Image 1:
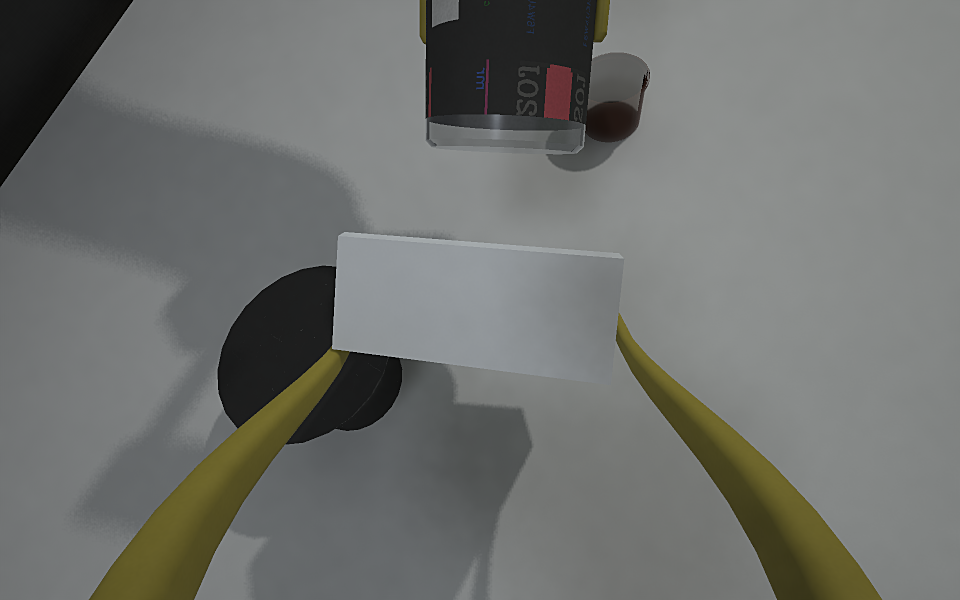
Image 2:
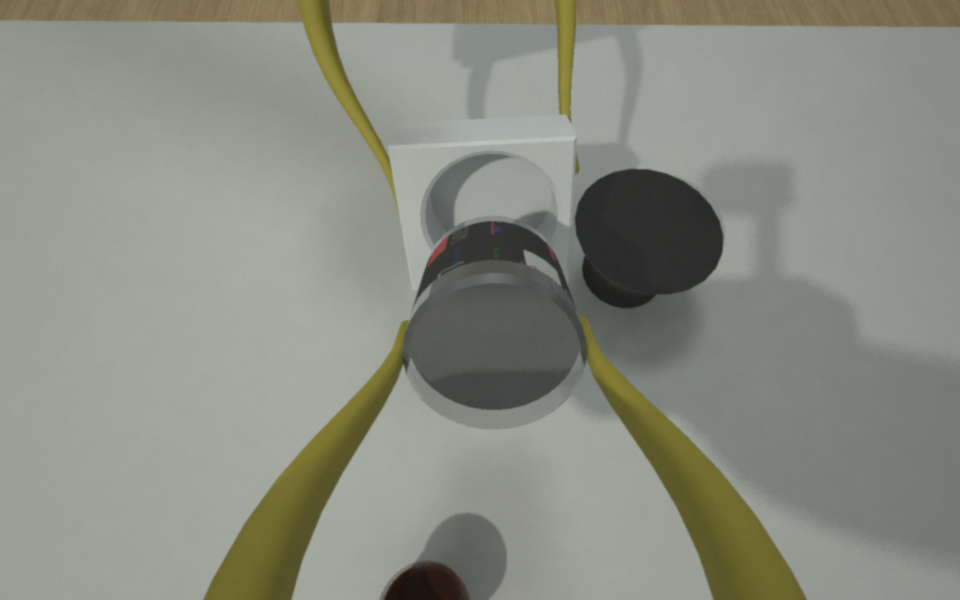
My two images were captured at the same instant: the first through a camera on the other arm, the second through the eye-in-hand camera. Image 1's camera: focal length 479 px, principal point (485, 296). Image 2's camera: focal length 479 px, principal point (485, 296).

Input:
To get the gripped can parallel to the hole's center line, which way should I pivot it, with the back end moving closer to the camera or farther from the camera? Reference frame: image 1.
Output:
farther
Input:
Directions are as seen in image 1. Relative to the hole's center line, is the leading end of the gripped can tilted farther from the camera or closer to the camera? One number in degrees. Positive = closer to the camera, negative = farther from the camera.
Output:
-10
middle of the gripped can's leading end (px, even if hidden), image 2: (492, 280)
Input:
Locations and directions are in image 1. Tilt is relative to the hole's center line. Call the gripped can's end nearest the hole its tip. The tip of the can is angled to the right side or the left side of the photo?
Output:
It is angled to the right side.
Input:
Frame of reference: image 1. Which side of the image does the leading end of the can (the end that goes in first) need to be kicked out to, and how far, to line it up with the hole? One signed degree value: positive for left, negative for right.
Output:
2°
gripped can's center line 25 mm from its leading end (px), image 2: (493, 308)
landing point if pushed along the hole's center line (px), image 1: (495, 246)
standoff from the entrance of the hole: 32.9 mm
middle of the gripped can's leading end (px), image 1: (503, 150)
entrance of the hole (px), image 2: (491, 221)
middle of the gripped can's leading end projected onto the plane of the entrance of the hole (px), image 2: (491, 239)
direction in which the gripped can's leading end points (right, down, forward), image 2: [0.00, -0.43, 0.90]
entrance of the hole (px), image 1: (490, 245)
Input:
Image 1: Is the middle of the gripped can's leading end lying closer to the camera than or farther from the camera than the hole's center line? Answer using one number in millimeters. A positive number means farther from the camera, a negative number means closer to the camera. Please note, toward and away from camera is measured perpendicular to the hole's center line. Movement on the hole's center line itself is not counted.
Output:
9.2
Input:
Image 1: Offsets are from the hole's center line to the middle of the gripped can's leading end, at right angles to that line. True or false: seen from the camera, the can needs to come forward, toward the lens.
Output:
True
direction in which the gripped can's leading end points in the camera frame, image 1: [-0.04, 0.97, 0.26]
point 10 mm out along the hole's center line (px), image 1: (492, 214)
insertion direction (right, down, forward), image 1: [-0.08, 0.99, 0.09]
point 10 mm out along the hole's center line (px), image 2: (491, 231)
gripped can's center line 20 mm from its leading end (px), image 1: (506, 87)
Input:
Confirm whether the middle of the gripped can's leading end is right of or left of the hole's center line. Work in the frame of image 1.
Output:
right
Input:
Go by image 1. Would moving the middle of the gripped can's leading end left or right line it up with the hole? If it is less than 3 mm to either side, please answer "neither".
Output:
neither
